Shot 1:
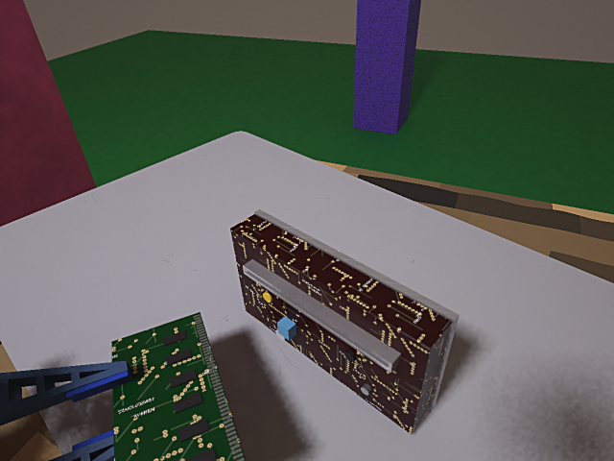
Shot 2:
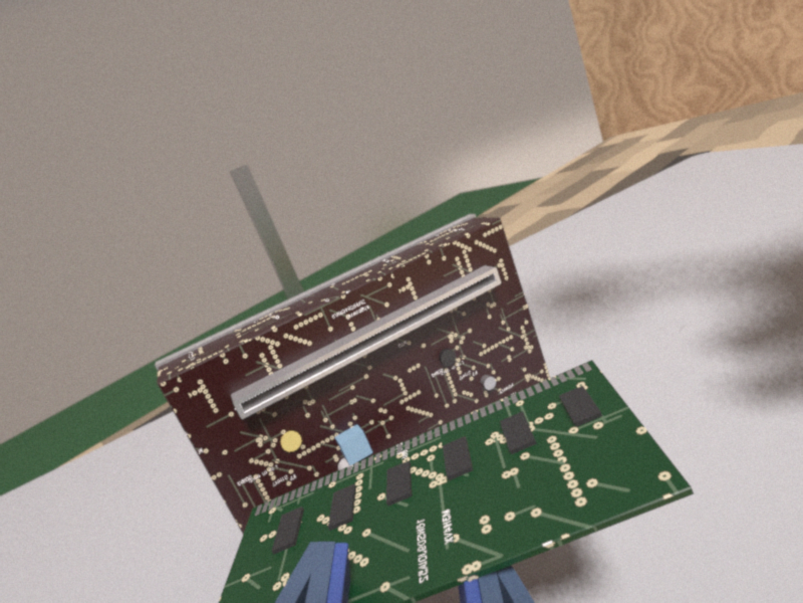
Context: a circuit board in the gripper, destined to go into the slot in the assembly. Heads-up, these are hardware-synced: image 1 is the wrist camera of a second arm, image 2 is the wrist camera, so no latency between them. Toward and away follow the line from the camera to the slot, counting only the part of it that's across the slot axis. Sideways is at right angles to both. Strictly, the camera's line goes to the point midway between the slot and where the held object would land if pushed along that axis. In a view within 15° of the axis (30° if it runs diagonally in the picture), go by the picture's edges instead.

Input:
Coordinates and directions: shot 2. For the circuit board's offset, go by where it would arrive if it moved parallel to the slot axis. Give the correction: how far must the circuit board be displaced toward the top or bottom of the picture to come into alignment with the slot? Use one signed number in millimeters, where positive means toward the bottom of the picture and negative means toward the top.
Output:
-14 mm
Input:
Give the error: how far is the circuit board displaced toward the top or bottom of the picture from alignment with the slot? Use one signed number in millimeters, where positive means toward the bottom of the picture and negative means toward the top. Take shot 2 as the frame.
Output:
+14 mm
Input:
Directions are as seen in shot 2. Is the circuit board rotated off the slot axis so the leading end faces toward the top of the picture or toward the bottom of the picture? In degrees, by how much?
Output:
Up, 9 deg
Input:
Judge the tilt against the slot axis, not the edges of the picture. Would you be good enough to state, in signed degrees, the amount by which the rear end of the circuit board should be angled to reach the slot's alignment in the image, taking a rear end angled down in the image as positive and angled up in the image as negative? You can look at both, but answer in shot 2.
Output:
-9°
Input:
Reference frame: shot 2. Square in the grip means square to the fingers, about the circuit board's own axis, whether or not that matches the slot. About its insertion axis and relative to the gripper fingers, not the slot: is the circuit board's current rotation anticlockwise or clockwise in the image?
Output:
anticlockwise
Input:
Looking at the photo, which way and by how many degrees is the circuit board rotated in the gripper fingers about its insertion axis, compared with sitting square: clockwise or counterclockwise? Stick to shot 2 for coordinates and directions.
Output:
counterclockwise, 26°
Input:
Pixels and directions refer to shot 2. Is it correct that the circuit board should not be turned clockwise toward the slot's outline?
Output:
No
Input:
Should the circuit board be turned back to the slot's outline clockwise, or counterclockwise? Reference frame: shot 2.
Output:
clockwise
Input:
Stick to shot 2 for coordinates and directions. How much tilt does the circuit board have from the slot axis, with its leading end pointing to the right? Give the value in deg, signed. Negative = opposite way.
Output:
22
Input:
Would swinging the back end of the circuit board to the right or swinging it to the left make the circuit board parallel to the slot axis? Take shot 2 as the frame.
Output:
Right
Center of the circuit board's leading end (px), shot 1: x=219, y=373
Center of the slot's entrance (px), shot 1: x=307, y=312
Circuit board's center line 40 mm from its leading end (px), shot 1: x=128, y=408
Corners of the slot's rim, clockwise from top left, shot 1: x=246, y=269, x=386, y=362, x=385, y=367, x=246, y=273
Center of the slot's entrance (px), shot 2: x=378, y=337
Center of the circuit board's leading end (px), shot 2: x=415, y=439
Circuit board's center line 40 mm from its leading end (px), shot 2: x=421, y=568
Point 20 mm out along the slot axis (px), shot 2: x=401, y=353
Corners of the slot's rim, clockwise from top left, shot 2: x=243, y=402, x=491, y=274, x=493, y=282, x=248, y=410
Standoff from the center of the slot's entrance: 47 mm
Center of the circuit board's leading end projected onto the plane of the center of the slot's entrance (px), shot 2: x=356, y=383
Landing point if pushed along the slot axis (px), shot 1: x=290, y=314
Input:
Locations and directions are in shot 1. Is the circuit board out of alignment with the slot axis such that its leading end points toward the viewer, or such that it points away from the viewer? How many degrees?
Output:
Toward, 14 deg
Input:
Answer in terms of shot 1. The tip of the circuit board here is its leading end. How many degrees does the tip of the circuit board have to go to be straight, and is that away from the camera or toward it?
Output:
14°, away from the camera
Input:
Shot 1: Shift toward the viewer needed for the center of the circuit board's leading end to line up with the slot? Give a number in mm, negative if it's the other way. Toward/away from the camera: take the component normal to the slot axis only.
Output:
15
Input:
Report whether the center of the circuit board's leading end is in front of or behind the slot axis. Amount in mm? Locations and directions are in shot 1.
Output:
Behind, 15 mm
